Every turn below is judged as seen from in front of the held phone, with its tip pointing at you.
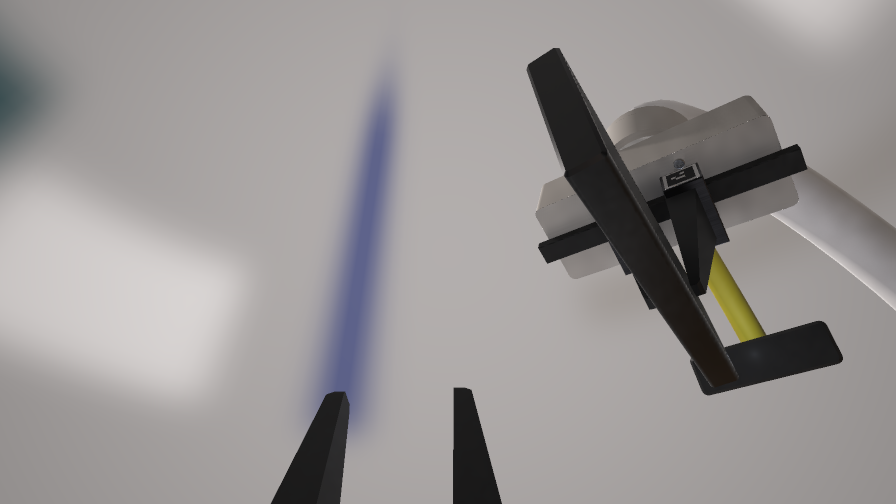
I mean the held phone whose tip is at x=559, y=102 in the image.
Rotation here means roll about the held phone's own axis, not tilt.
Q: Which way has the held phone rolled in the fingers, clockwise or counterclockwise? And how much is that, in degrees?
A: Counterclockwise, 7°

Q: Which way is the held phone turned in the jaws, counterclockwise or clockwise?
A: Counterclockwise
